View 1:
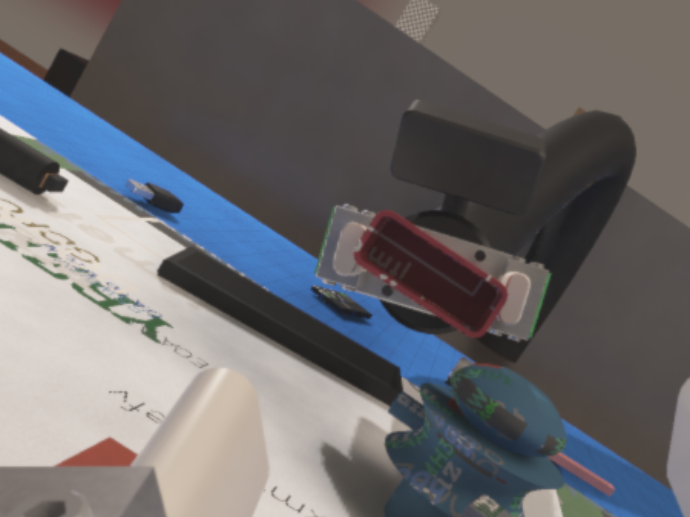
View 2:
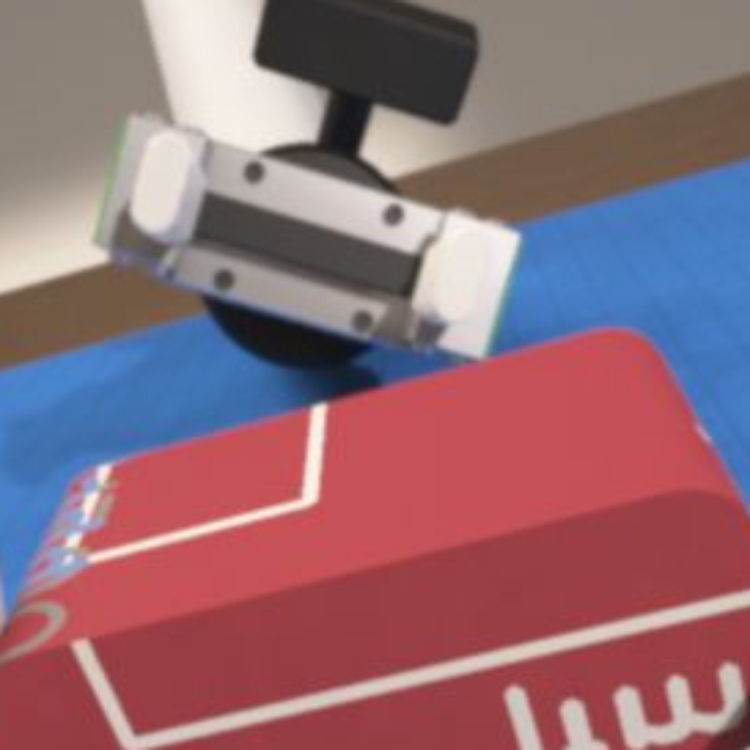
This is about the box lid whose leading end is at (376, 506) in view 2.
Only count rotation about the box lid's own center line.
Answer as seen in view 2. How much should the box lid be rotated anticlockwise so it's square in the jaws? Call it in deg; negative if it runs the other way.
-16
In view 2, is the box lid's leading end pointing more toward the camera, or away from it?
Away
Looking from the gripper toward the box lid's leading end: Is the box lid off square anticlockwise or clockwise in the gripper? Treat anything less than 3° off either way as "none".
Anticlockwise
